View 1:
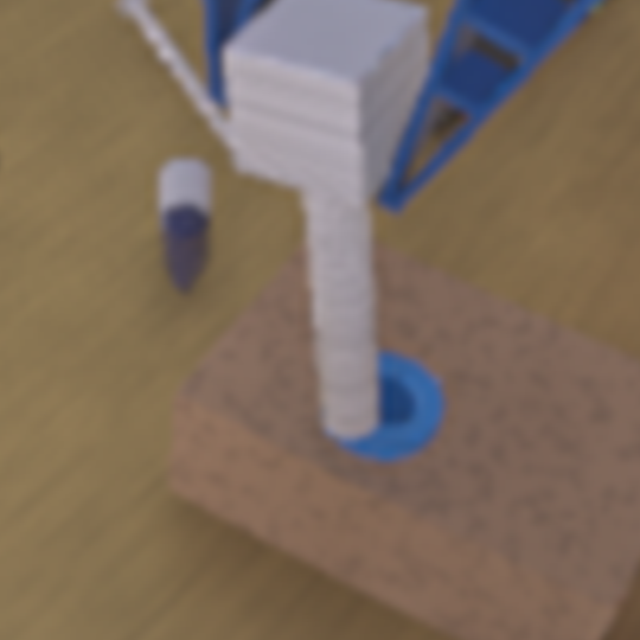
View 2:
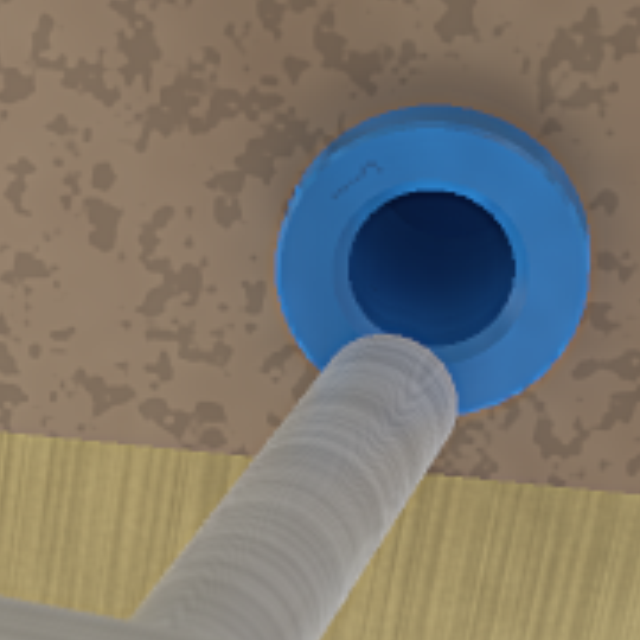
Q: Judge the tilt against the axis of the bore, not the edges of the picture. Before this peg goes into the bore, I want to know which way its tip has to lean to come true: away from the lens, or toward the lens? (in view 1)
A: Away from the lens
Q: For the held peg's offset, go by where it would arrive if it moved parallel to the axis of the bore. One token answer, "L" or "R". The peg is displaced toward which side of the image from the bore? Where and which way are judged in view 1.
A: L
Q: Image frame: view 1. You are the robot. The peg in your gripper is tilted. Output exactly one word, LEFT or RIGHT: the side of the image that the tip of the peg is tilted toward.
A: RIGHT
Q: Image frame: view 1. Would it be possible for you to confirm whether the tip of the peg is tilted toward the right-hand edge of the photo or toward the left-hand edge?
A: It is tilted toward the right-hand edge.
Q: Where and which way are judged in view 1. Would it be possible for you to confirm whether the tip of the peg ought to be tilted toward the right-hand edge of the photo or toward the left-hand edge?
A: It ought to be tilted toward the left-hand edge.
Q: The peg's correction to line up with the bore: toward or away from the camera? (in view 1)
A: Away
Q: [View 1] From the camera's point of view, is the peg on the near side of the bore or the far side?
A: The near side.
